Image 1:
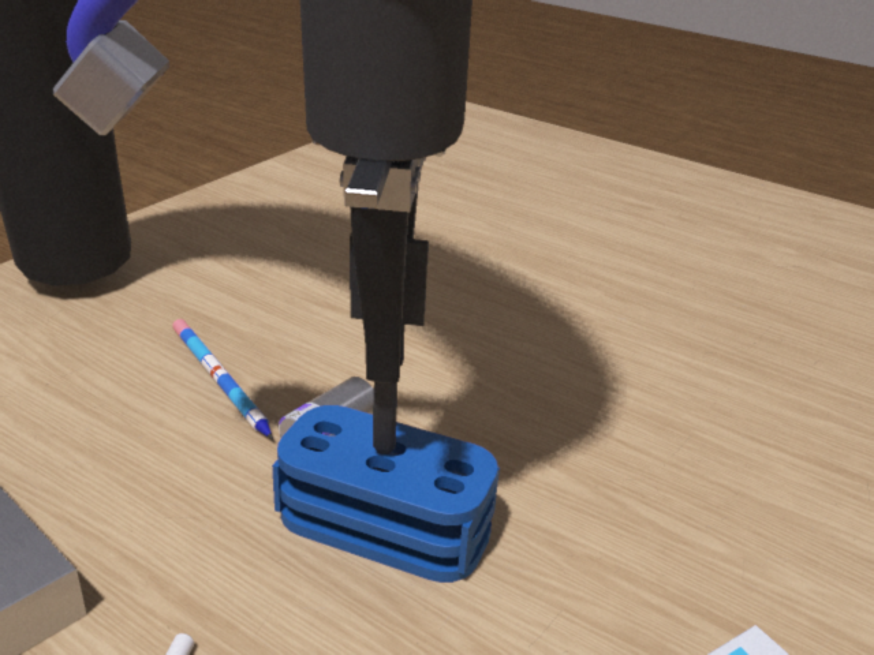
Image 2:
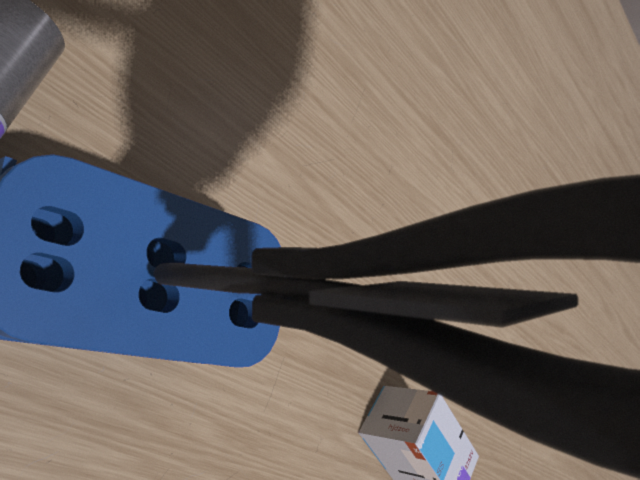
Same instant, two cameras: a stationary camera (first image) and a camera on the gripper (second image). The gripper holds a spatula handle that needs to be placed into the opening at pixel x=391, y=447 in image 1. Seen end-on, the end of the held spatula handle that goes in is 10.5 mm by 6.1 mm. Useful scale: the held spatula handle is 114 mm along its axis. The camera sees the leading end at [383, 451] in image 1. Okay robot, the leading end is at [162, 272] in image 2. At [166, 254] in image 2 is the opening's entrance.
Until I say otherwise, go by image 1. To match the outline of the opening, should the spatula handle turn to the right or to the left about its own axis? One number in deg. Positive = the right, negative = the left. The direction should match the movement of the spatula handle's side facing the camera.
-15
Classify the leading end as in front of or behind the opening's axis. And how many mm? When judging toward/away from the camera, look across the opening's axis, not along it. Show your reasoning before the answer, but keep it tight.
Image 1: leading end at [383, 451], opening at [391, 447]
Image 2: leading end at [162, 272], opening at [166, 254]
Let g be the gap along the axis, d the offset away from image 1's camera, and s the offset to the right in image 1
s ≈ -3.6 mm
In image 1 it looks -1.7 mm out along the axis: 0.77 g + 0.64 d = -1.7
In image 2 it looks 5.2 mm across the axis (down is positive): -1.0 d - 0.06 s = 5.2
Solving: g = 1.9 mm, d = -5.0 mm
Final answer: 5.0 mm in front
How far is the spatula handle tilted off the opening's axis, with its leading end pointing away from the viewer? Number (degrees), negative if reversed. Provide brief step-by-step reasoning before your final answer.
Leading end at [383, 451]
30 mm back along its center line: [385, 402]
If it were straight, that would be at [385, 398]
The difference has a component of 4.0 px toward the viewer
At about 1.37 px/mm, that's 4.0 / 1.37 = 2.9 mm
Its rear end leans asin(2.9 / 30) = 6° that way, so its leading end points away from the viewer
Final answer: +6
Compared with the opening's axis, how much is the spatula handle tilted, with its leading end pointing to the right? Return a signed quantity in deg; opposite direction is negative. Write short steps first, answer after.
Leading end at [383, 451]
30 mm back along its center line: [385, 402]
If it were straight, that would be at [385, 398]
The difference has a component of 0.2 px to the left
At about 2.3 px/mm, that's 0.2 / 2.3 = 0.1 mm
Its rear end leans asin(0.1 / 30) = 0° that way
Final answer: 0
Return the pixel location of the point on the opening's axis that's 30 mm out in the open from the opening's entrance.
[393, 395]
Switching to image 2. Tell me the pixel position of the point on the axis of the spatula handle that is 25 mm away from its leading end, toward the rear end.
[214, 277]
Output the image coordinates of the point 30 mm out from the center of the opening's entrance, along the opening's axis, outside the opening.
[227, 247]
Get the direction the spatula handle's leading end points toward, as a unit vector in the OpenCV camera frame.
[-0.73, -0.02, 0.68]
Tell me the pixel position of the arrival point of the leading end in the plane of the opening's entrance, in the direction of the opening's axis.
[159, 273]
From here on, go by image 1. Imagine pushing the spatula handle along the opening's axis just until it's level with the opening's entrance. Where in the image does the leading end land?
[383, 454]
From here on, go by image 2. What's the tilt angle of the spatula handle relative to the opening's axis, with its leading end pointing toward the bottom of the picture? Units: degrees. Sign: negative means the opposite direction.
-6
